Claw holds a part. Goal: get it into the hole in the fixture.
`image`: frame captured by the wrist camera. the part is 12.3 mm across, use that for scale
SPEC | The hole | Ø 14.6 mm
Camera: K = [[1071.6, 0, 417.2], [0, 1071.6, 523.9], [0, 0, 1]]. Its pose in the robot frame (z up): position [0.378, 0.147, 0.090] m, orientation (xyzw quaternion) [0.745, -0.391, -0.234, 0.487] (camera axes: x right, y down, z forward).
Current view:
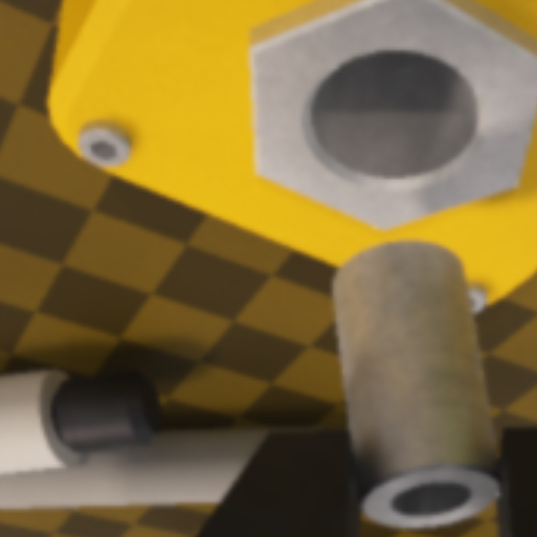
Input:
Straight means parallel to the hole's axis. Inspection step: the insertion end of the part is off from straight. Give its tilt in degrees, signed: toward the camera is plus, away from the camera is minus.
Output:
2°

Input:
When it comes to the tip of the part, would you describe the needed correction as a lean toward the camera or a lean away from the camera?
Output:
Away

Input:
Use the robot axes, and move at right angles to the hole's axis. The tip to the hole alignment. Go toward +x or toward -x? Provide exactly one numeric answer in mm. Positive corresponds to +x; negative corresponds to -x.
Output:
8

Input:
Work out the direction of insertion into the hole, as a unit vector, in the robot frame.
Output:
[0.00, 0.00, -1.00]

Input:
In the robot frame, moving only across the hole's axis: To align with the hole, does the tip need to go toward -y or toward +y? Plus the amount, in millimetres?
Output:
6 mm +y

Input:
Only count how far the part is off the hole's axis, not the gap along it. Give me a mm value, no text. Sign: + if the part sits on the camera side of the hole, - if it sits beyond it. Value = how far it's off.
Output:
-10

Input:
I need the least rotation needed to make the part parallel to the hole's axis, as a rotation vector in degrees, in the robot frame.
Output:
[-6, -2, 0]

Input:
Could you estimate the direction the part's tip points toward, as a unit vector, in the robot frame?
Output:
[-0.03, 0.10, -0.99]

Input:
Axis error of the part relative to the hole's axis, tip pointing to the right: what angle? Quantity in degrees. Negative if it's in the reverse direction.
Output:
-6

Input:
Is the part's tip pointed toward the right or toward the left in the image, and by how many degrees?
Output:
Toward the left, 6°

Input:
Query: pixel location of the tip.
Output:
x=399, y=282

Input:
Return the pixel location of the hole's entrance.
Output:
x=395, y=125

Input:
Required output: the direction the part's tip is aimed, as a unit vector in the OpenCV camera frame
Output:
[-0.13, -0.92, 0.38]

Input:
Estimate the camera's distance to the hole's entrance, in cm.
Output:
9.9 cm

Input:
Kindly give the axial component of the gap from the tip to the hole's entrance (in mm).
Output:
9

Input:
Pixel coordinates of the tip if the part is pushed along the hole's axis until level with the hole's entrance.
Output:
x=396, y=207

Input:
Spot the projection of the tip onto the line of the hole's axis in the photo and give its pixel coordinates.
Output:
x=397, y=205

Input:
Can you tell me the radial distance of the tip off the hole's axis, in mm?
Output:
10
